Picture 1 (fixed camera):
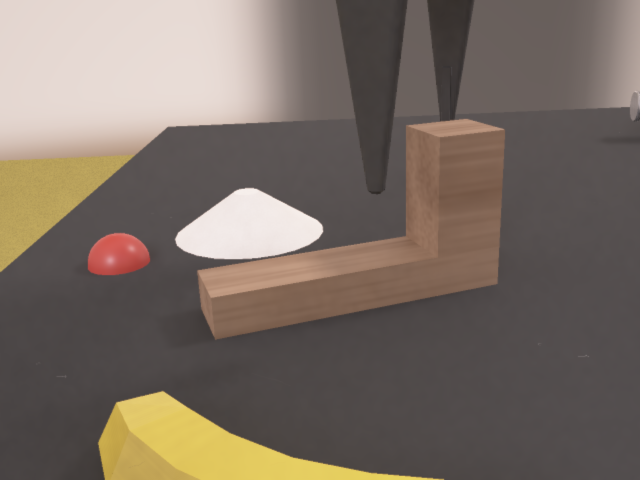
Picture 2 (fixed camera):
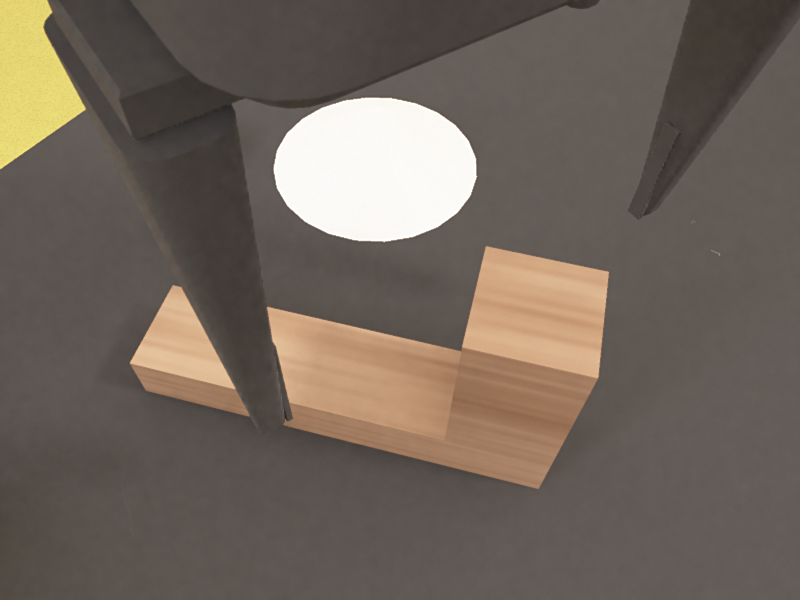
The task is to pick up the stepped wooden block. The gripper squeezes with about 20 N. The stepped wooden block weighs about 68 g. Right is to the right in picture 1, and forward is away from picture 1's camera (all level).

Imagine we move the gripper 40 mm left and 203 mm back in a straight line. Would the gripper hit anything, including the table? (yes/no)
yes
